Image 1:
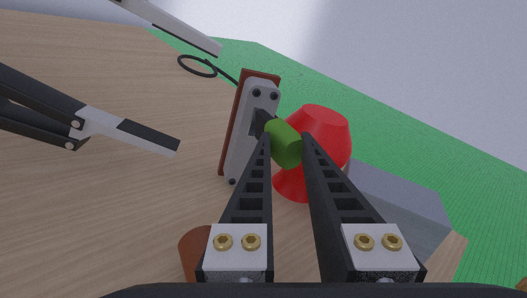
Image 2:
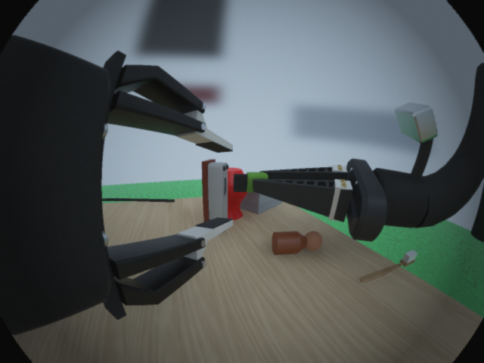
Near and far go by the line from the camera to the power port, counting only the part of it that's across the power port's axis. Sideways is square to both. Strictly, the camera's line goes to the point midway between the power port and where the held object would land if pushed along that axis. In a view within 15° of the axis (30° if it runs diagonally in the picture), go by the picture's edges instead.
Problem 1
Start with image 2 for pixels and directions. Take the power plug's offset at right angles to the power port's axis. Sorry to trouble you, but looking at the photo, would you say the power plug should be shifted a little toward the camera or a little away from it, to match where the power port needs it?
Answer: away

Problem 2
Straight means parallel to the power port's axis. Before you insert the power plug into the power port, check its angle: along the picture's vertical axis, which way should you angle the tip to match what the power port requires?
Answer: Up

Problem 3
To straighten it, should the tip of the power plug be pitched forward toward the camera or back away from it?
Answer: The tip should be pitched back away from the camera.

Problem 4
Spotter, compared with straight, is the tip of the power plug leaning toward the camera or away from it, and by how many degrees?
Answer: Toward the camera, 17°

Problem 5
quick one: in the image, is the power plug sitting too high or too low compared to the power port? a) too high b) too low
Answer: a
